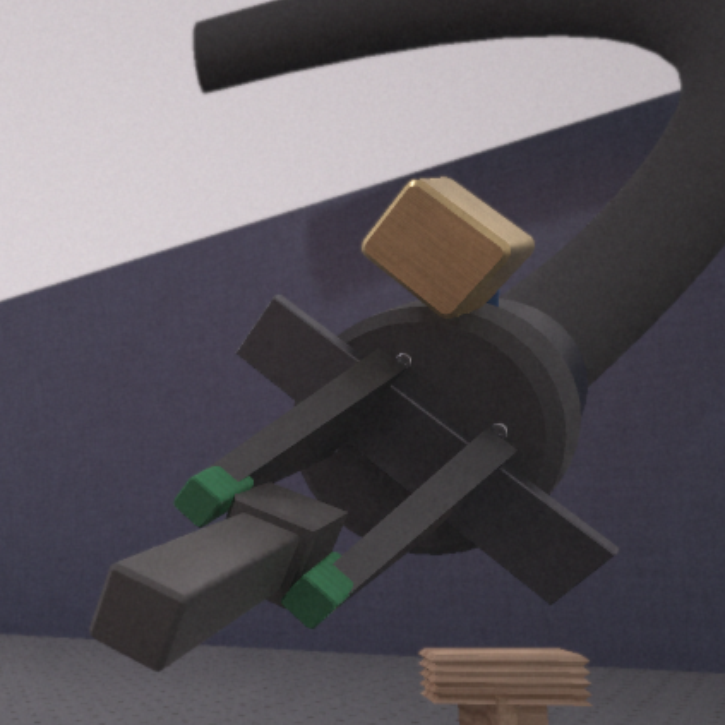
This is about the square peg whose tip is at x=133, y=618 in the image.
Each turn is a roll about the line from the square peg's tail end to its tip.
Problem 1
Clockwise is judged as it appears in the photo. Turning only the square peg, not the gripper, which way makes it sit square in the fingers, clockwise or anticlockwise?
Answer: Clockwise
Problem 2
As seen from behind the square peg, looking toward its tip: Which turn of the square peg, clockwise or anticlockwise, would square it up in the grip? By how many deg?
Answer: Anticlockwise, 20°
